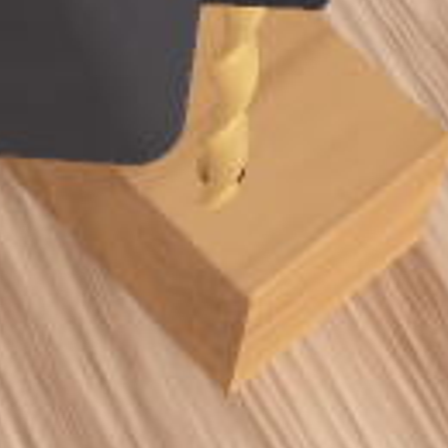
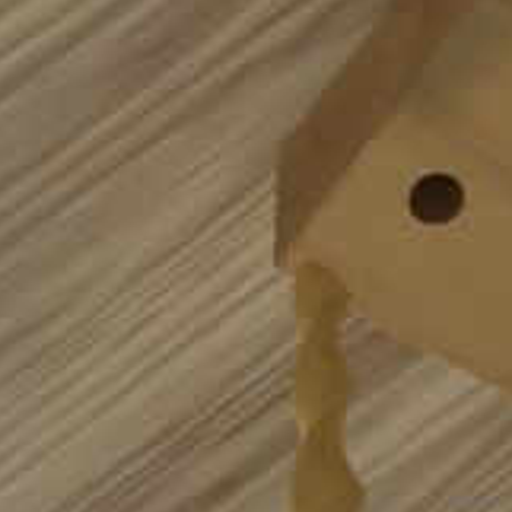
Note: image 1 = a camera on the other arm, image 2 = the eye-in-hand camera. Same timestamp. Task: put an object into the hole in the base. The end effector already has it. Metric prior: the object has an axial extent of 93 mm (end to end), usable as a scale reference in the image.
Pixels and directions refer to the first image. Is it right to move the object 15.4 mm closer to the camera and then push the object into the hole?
Not yet. That move goes the wrong way. Tilt the object's rear end 3 degrees right, pivoting on its leading end. Move the object 15.4 mm farther from the camera. Then guide it straight in.
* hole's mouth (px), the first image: (220, 168)
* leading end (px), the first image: (217, 195)
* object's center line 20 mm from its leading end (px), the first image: (225, 120)
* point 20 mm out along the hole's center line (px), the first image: (234, 99)
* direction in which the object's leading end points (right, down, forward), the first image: [0.01, 0.63, 0.78]
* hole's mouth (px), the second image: (436, 199)
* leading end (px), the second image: (322, 279)
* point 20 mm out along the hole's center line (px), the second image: (450, 279)
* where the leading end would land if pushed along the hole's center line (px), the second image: (321, 210)
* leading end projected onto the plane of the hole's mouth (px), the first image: (206, 251)
